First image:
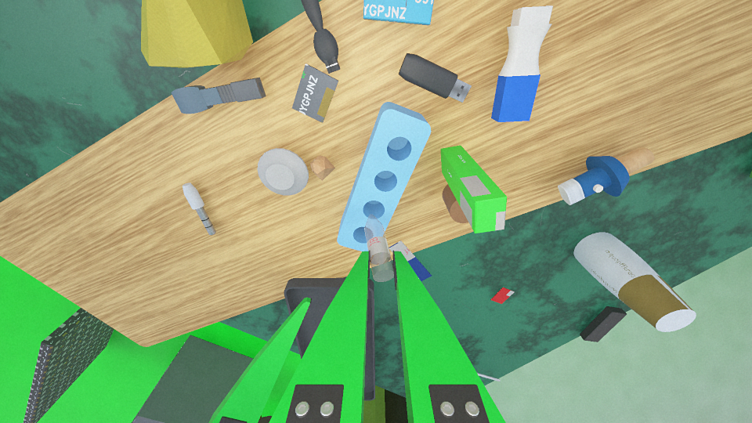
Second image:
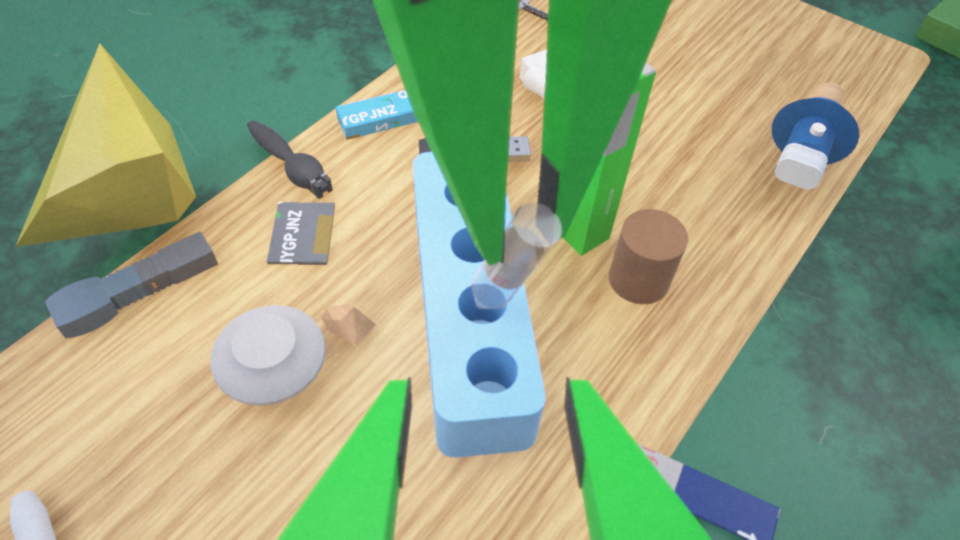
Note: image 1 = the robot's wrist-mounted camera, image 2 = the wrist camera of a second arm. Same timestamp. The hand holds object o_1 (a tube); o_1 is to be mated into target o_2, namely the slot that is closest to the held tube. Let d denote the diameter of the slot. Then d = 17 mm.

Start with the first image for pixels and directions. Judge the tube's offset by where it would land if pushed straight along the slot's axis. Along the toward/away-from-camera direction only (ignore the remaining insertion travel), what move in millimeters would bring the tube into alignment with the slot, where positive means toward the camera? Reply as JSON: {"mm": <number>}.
{"mm": 2.7}
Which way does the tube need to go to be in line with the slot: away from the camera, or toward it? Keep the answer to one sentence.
It needs to go toward the camera.
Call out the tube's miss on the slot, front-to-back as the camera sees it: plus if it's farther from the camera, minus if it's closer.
+2.7 mm
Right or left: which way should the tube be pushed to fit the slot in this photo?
It should be pushed to the right.
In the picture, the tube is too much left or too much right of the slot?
Too much left
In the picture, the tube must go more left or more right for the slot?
More right
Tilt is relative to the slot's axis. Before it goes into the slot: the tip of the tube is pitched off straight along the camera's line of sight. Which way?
Toward the lens
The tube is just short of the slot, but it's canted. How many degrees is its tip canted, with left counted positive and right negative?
+10°
